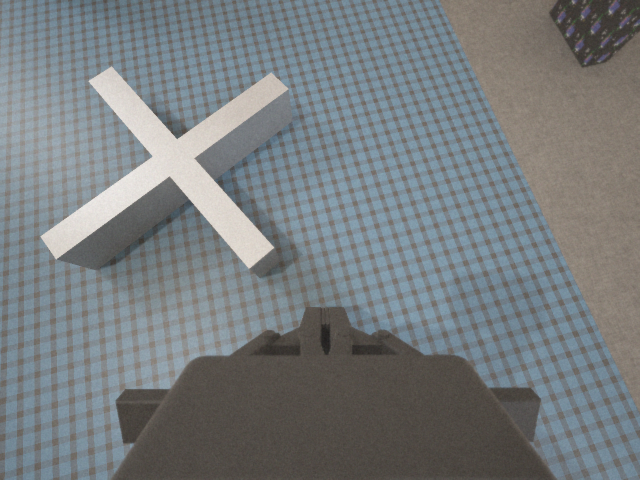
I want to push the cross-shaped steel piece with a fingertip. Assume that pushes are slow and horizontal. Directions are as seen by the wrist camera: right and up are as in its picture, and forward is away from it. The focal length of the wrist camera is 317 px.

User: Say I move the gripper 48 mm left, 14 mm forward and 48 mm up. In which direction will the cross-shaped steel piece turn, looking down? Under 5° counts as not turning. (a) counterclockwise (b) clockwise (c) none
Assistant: c
